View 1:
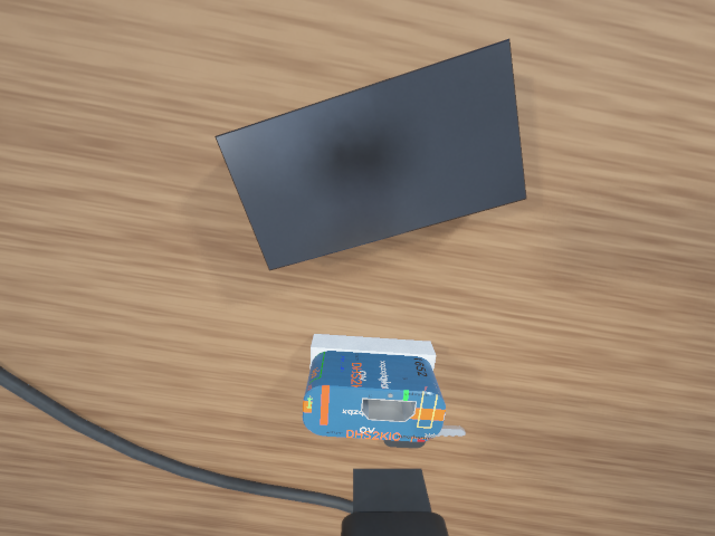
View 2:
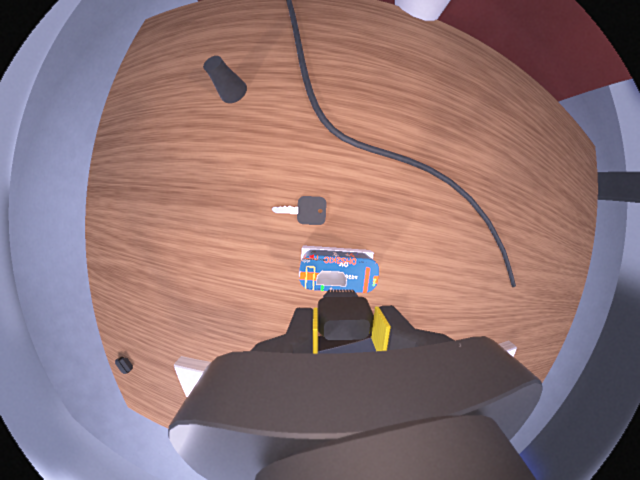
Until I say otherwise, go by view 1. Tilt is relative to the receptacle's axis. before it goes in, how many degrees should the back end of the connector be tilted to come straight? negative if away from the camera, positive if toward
-3.8°

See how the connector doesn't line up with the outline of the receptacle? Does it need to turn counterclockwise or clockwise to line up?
clockwise

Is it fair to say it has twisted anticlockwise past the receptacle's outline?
Yes

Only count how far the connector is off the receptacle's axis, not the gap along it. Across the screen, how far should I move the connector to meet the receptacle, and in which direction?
3 mm to the right

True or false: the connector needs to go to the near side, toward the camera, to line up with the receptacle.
False

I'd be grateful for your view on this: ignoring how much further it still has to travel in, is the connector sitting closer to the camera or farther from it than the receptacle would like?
closer
